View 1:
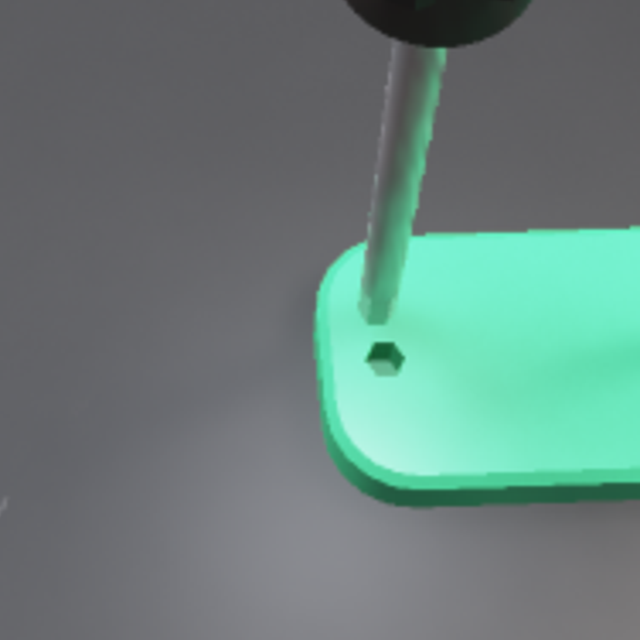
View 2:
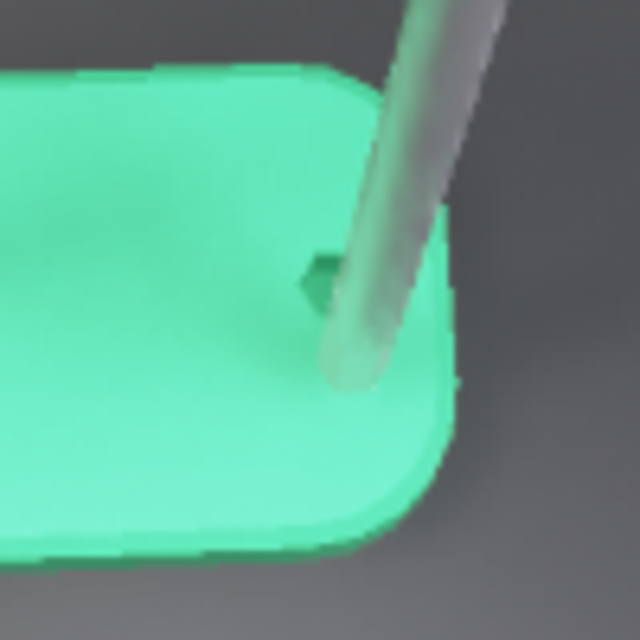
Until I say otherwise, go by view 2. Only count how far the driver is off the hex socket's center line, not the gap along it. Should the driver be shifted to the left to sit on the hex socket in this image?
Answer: Yes
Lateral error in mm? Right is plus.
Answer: 0.9 mm
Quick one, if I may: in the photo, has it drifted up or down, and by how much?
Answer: Down, 5.9 mm
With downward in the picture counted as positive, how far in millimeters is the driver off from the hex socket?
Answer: +5.9 mm
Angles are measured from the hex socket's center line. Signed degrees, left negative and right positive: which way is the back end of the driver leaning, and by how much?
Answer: +3°
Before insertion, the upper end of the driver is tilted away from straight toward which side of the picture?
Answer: Right
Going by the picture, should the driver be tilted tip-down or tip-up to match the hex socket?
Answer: tip-up
